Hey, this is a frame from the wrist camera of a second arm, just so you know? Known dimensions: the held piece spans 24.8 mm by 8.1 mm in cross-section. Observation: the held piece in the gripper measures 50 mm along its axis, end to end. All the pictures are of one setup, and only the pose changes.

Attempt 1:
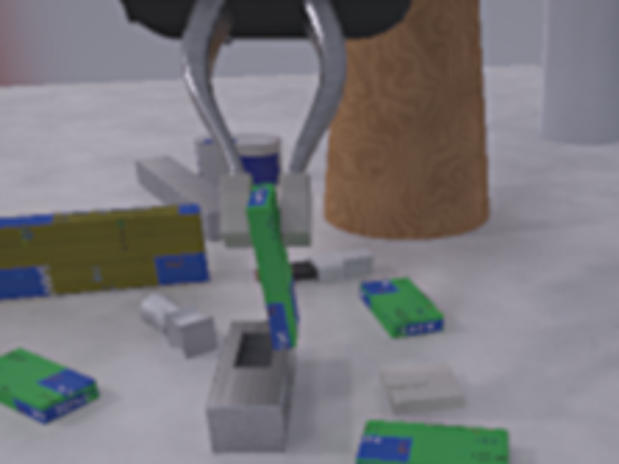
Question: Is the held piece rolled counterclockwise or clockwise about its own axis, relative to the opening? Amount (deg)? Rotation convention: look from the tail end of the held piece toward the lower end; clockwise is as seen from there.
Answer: counterclockwise, 1°

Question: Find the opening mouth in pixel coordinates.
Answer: [255, 349]

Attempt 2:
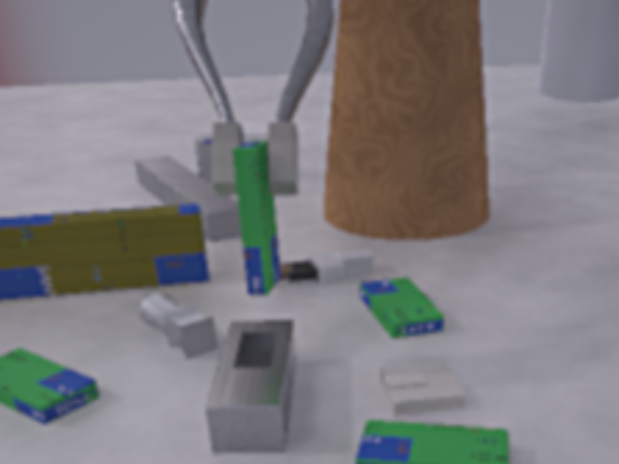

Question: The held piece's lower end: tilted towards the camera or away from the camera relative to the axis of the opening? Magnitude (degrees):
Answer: towards, 7°

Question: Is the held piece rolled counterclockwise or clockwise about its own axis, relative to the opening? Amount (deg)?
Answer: clockwise, 5°

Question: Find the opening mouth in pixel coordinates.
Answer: [255, 349]

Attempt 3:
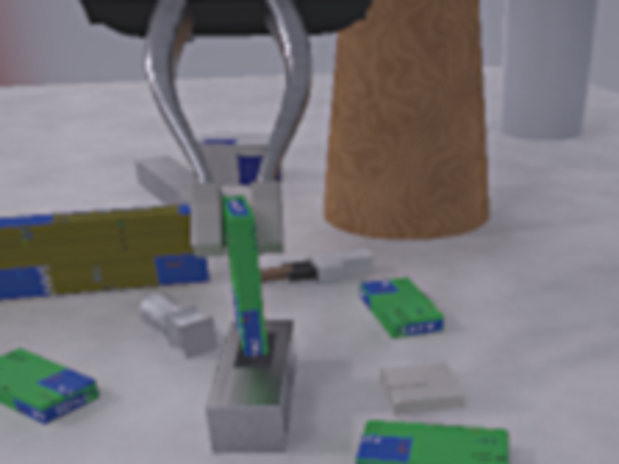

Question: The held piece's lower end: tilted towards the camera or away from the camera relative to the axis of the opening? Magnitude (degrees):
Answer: 0°

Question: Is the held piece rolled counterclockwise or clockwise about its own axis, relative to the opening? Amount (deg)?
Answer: counterclockwise, 14°

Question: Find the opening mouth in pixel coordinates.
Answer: [255, 349]

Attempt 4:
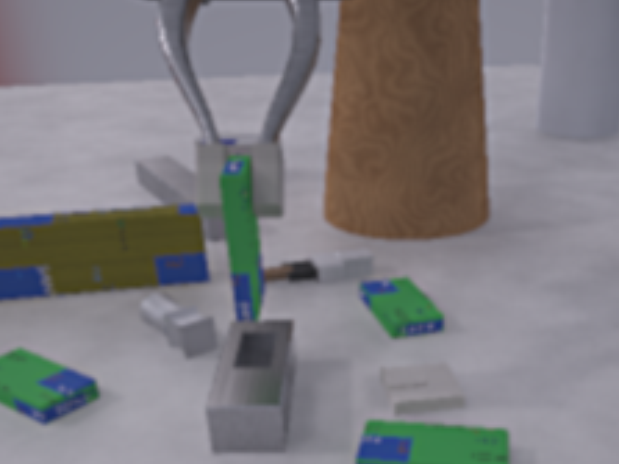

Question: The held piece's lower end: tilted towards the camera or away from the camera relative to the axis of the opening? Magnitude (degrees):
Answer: 0°

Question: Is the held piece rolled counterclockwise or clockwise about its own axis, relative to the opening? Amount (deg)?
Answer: 0°

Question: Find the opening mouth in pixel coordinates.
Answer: [255, 349]

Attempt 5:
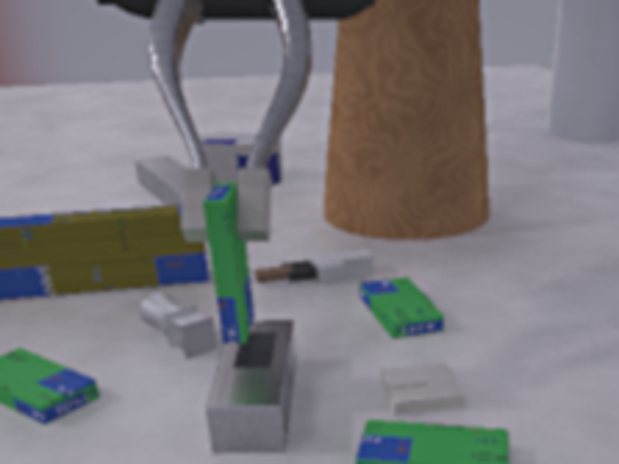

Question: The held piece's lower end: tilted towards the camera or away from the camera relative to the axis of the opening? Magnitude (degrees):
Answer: towards, 2°

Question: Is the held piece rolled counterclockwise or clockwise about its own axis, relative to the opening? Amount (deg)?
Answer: clockwise, 2°

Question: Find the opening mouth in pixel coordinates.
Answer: [255, 349]

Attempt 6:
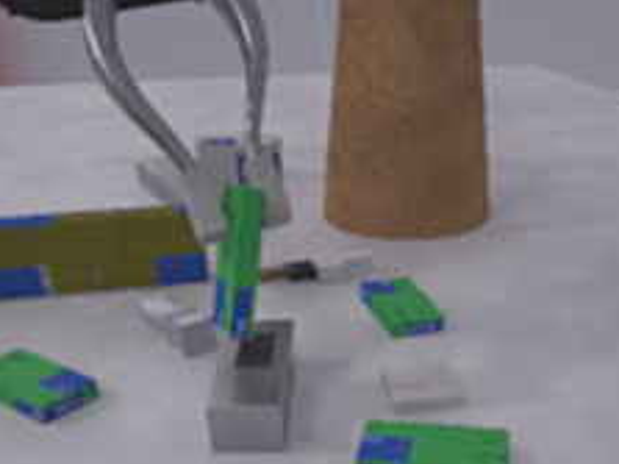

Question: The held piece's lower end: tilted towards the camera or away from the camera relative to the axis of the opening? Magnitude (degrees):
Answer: towards, 13°

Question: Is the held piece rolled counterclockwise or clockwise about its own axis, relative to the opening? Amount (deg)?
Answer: counterclockwise, 22°

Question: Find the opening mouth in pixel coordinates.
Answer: [255, 349]

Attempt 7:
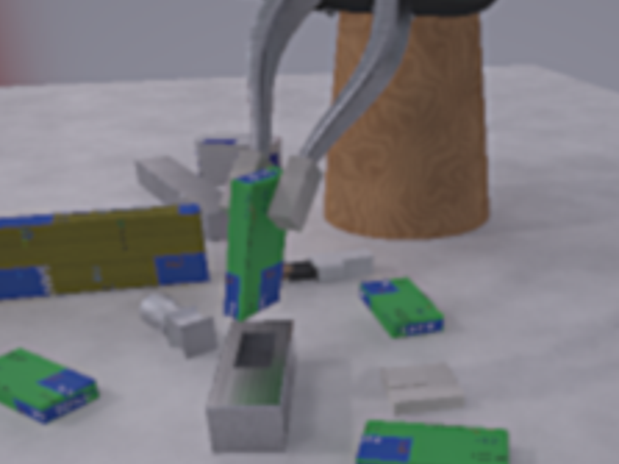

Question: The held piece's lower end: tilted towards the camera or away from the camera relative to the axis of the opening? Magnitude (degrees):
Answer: away, 4°

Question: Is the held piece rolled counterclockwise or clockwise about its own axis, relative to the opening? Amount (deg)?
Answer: clockwise, 30°

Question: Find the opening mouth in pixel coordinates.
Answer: [255, 349]

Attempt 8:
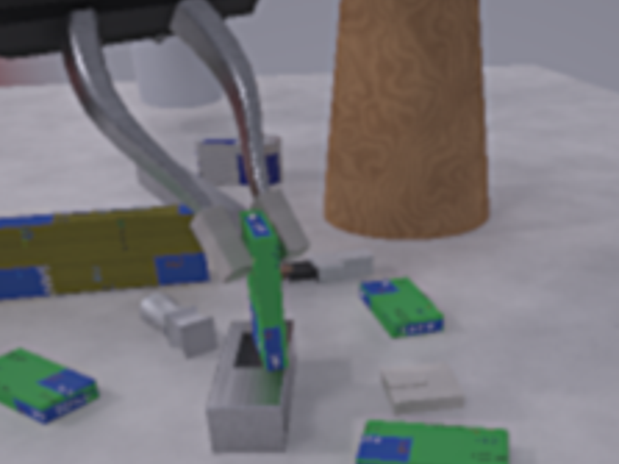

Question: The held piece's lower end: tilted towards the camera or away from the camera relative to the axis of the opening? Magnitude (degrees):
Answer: away, 4°

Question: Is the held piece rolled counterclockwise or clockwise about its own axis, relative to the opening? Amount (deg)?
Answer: counterclockwise, 16°

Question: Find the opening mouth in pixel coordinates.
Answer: [255, 349]
